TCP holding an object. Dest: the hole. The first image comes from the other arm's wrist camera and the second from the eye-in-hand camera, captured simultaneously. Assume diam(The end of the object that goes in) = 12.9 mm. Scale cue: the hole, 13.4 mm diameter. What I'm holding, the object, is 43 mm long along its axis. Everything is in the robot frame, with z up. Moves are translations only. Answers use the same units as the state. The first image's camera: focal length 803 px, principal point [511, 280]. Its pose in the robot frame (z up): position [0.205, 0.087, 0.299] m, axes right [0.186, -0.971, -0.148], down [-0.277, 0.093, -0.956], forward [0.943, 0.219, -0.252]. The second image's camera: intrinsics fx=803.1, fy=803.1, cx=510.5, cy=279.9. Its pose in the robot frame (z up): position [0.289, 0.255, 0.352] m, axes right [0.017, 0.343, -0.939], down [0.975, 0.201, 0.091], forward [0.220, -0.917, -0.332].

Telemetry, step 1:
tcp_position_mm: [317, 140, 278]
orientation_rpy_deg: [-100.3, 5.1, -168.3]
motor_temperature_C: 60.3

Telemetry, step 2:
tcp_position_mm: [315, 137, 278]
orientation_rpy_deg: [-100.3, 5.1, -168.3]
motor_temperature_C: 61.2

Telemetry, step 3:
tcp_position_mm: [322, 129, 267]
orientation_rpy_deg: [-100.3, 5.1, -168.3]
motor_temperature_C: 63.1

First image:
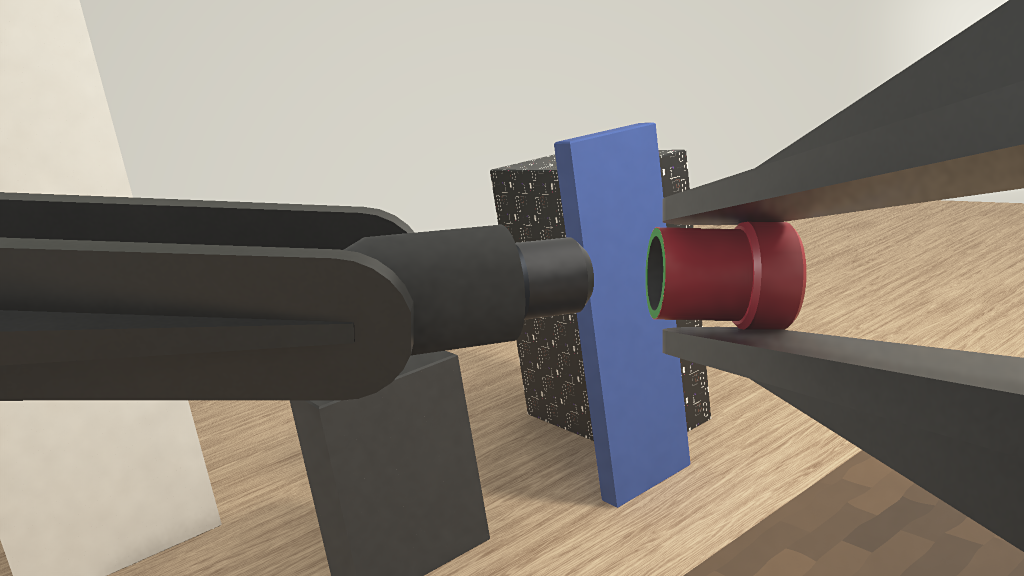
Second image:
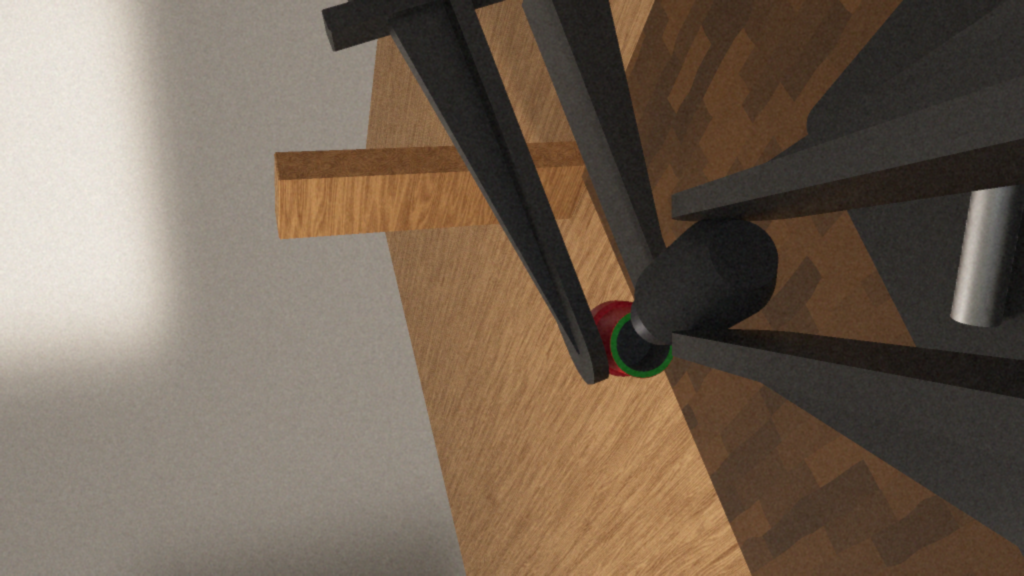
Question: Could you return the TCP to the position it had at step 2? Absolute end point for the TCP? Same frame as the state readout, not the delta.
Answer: [315, 137, 278]
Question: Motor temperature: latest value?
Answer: 63.1 C
